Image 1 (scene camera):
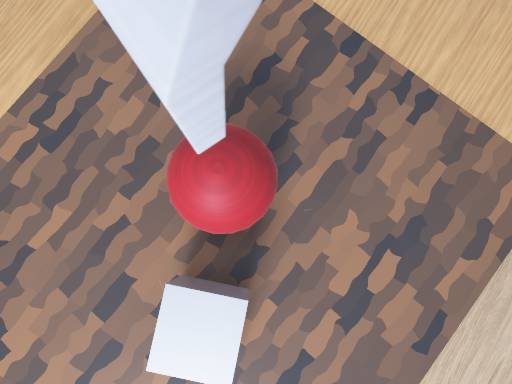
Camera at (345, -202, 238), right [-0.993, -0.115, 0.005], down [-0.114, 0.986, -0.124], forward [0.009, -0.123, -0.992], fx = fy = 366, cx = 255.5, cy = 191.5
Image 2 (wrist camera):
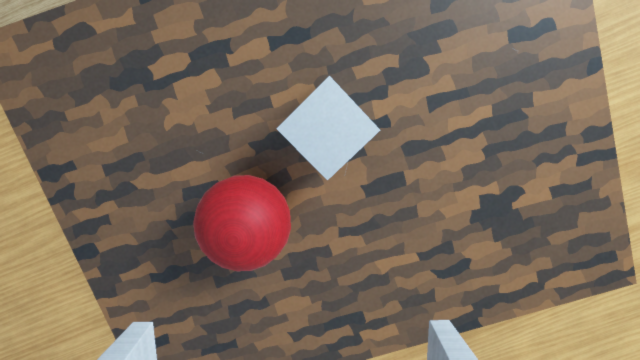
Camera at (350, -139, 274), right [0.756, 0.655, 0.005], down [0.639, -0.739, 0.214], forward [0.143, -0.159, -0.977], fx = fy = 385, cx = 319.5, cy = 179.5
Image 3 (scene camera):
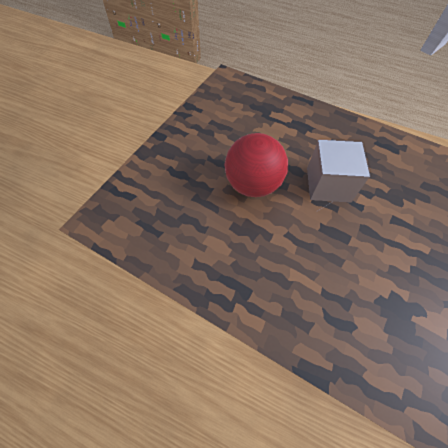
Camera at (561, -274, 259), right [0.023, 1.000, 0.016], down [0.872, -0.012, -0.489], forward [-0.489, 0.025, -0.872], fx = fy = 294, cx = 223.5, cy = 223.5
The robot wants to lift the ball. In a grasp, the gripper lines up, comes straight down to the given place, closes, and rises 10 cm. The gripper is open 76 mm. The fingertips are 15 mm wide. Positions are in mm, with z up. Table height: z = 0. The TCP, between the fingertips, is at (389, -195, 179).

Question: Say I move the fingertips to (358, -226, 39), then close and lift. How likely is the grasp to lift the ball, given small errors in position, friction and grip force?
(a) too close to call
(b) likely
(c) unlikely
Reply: b

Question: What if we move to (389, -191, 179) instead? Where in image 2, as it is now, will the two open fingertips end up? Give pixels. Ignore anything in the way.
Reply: (164, 334) and (438, 333)

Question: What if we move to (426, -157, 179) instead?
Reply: (345, 330) and (619, 328)

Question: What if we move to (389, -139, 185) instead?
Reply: (283, 202) and (598, 201)
